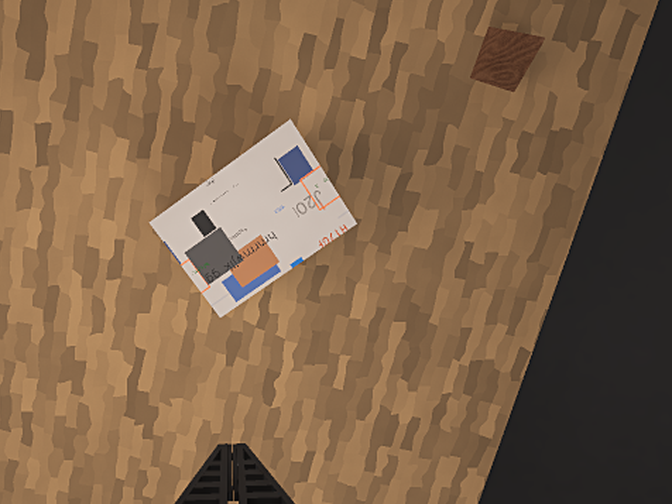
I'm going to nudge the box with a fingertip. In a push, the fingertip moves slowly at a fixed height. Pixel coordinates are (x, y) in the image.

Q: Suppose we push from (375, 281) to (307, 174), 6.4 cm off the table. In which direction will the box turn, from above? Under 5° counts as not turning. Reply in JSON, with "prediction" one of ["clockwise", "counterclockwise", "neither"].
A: {"prediction": "counterclockwise"}
